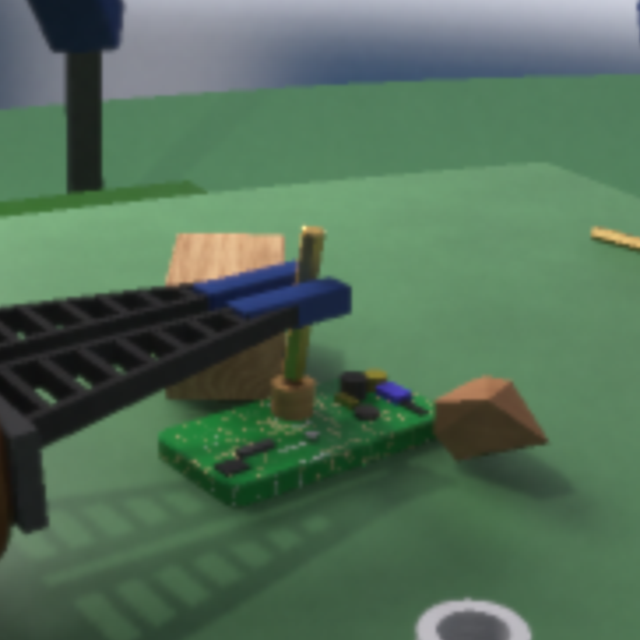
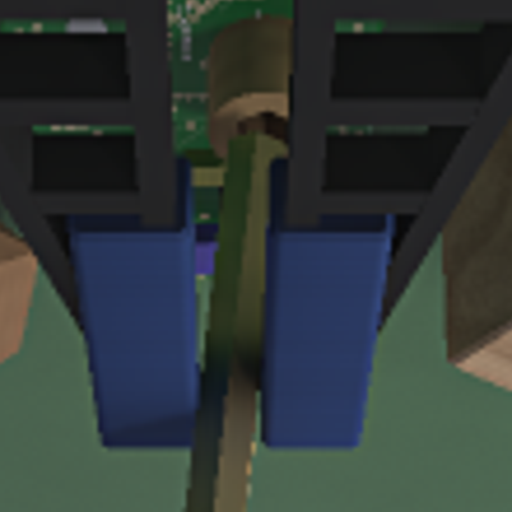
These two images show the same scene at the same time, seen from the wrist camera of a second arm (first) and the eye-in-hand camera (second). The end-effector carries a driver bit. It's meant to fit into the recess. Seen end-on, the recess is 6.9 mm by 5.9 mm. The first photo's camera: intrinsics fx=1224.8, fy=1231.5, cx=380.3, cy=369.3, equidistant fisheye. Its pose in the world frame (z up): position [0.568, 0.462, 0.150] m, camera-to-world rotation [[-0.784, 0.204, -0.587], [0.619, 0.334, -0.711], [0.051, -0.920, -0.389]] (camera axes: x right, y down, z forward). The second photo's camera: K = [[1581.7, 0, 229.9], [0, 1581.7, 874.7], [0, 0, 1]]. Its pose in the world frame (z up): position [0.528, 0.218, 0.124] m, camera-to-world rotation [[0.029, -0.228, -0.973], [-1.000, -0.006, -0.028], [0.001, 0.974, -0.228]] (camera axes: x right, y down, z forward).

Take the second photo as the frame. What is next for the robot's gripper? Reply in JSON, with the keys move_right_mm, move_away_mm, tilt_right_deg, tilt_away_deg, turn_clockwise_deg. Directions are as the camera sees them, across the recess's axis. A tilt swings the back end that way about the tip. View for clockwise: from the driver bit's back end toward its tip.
{"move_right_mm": 0.9, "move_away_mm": 0.9, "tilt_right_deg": 6, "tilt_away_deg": -3, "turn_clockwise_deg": -1}
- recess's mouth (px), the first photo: [293, 382]
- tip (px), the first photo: [292, 376]
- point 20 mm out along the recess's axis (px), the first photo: [295, 313]
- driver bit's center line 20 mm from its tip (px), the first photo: [302, 308]
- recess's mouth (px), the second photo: [266, 133]
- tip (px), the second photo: [257, 148]
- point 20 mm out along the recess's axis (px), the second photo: [267, 312]
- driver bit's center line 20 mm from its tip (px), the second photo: [236, 333]
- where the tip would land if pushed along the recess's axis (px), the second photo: [257, 127]
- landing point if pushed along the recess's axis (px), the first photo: [292, 384]
